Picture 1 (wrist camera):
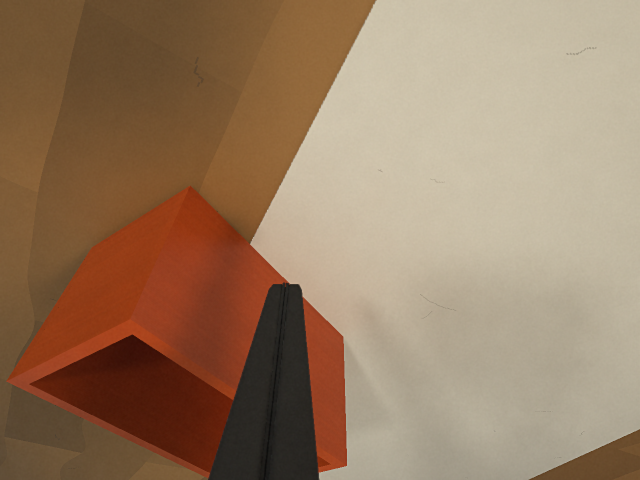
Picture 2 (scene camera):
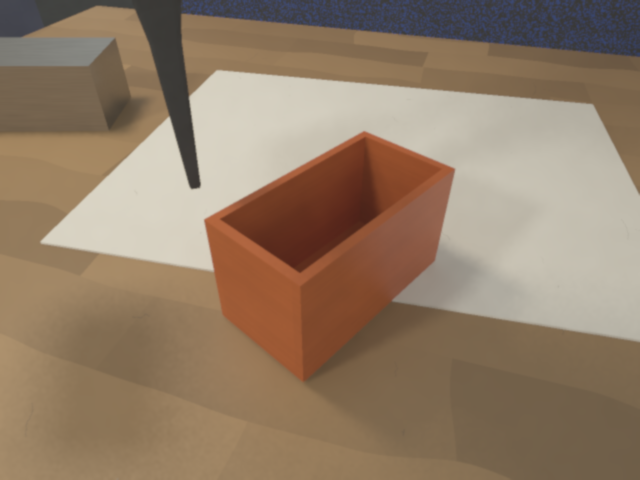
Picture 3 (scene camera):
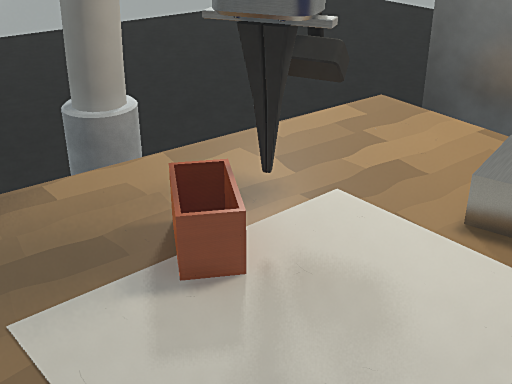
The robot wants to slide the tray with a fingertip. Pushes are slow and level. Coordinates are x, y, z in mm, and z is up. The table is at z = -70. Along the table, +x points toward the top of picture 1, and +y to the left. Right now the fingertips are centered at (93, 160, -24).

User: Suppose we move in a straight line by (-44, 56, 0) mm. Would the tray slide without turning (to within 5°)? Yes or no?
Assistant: No

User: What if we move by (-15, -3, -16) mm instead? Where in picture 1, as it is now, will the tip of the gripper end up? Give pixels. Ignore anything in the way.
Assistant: (304, 284)

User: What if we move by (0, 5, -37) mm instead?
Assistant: (277, 196)

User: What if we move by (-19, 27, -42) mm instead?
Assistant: (218, 232)

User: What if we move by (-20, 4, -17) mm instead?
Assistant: (280, 292)

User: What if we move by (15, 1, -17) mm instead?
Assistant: (284, 192)

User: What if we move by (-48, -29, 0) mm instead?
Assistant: (391, 399)
